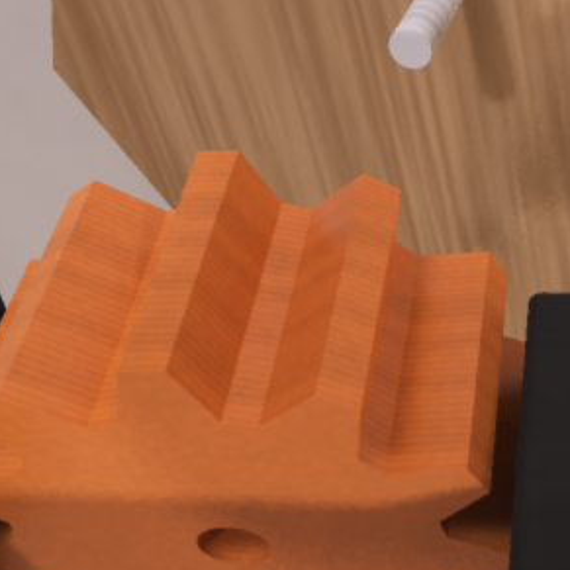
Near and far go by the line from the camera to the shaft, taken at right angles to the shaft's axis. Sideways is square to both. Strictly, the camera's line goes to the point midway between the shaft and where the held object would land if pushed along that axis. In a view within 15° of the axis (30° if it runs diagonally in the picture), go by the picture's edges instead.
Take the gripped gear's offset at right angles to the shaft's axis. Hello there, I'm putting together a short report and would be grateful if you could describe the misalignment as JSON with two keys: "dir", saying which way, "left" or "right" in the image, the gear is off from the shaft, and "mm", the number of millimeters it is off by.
{"dir": "right", "mm": 3.5}
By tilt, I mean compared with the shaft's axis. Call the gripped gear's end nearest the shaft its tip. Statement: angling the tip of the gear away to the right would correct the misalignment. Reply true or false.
true
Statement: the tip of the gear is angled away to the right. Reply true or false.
false
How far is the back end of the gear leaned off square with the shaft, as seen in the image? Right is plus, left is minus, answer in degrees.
11°
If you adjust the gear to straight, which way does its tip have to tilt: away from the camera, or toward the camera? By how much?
Away from the camera, 3 degrees
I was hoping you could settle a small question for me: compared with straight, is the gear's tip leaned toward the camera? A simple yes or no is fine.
Yes
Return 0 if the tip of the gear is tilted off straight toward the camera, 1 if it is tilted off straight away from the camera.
0
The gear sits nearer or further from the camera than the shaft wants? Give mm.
Further, 2.3 mm.
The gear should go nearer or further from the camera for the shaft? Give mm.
Nearer, 2.3 mm.
